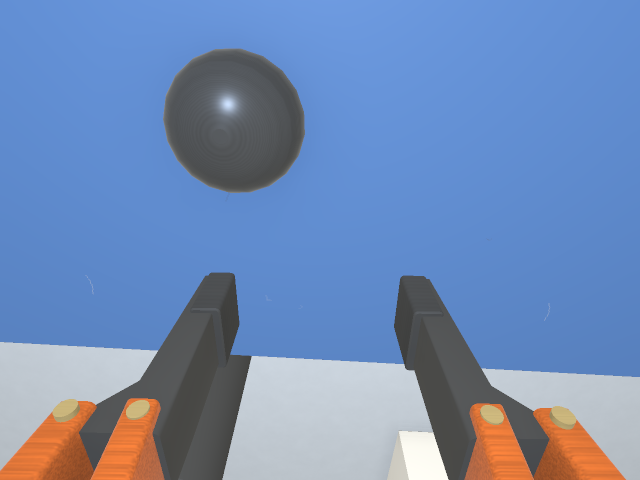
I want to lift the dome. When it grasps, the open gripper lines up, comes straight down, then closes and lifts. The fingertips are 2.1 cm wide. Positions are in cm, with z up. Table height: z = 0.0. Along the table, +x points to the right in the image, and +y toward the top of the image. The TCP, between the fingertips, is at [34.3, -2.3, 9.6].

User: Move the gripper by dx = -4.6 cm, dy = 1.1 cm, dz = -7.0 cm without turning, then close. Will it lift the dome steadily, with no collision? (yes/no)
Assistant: no

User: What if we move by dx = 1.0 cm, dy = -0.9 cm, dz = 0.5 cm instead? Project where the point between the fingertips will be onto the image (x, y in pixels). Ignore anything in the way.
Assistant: [345, 329]

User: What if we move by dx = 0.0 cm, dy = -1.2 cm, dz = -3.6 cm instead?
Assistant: [318, 277]

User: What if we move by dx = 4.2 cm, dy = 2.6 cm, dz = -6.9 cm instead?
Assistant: [400, 181]

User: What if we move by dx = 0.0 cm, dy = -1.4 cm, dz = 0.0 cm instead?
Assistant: [317, 330]

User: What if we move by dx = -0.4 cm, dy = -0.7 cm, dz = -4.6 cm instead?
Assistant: [310, 259]

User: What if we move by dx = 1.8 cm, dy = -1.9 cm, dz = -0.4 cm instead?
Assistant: [362, 335]
